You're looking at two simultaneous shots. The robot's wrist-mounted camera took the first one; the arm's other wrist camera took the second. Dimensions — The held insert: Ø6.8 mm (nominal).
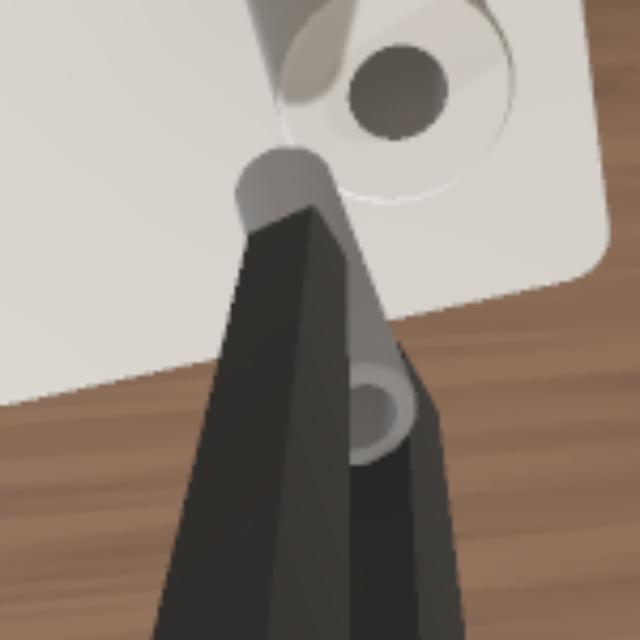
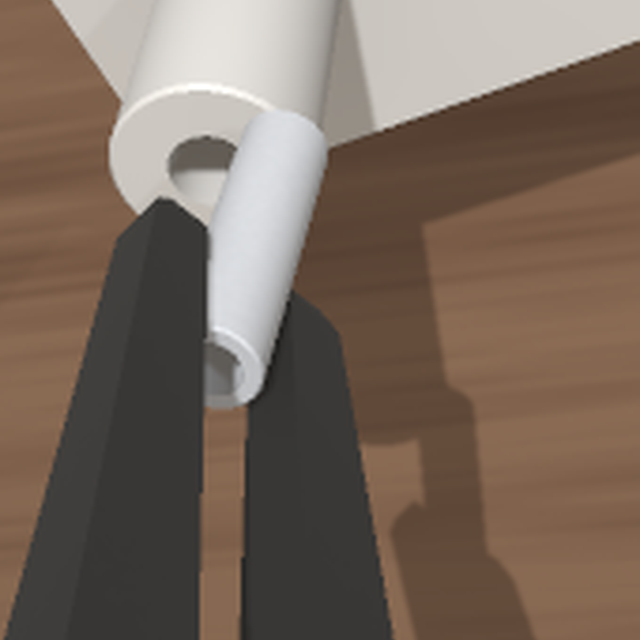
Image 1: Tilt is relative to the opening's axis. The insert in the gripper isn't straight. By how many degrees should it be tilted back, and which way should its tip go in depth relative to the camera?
6.0°, tip away from the camera
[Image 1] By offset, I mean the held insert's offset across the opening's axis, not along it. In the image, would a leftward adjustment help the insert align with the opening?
No
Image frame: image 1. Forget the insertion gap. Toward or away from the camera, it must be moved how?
Toward the camera
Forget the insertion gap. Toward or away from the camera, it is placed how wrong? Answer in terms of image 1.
Too far away from the camera
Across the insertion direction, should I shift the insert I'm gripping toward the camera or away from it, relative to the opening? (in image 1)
I should shift it toward the camera.
